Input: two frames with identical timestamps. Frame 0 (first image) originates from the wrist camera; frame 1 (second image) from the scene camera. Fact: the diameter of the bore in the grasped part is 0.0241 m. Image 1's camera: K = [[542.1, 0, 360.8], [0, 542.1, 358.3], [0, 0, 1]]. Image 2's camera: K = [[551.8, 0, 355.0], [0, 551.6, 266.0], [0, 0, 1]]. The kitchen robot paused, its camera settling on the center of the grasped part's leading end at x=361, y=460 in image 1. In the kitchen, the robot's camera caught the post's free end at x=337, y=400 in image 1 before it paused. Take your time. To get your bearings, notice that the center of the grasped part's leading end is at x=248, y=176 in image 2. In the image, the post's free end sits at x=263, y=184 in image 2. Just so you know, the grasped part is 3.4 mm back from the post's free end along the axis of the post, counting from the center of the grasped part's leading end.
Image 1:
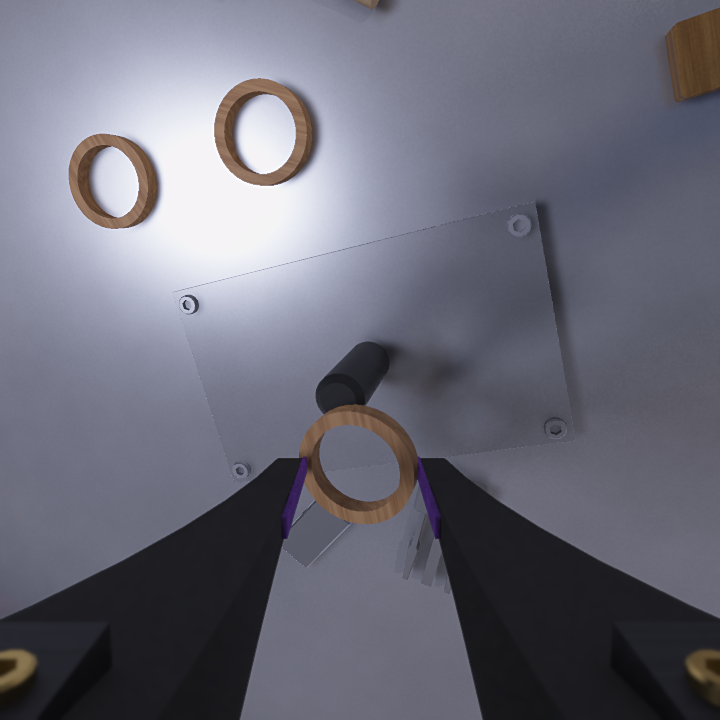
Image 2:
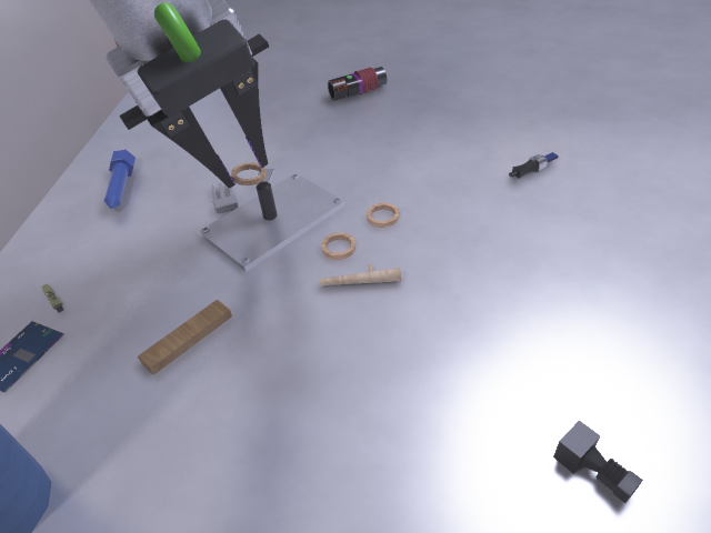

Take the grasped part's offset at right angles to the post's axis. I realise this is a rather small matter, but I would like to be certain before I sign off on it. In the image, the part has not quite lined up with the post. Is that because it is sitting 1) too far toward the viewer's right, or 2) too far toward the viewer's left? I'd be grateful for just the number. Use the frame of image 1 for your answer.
1
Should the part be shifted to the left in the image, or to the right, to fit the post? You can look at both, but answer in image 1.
It should be shifted to the left.
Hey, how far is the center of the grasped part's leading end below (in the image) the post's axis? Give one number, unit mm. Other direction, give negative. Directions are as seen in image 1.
14.9
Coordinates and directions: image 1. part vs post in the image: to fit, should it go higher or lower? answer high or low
high
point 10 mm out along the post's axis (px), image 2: x=260, y=175
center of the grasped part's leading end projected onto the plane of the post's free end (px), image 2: x=249, y=179
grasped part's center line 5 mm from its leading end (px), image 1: x=355, y=468
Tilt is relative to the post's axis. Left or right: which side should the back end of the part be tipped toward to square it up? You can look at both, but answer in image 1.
Right
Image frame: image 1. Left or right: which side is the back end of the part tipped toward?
Left
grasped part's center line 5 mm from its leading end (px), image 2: x=248, y=171
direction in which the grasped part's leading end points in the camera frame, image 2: [-0.01, 0.74, 0.67]
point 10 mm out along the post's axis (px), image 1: x=326, y=414
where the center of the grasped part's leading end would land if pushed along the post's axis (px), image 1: x=364, y=454
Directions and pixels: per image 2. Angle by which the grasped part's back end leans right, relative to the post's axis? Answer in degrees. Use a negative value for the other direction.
5
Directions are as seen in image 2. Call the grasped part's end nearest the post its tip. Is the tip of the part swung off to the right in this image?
No.
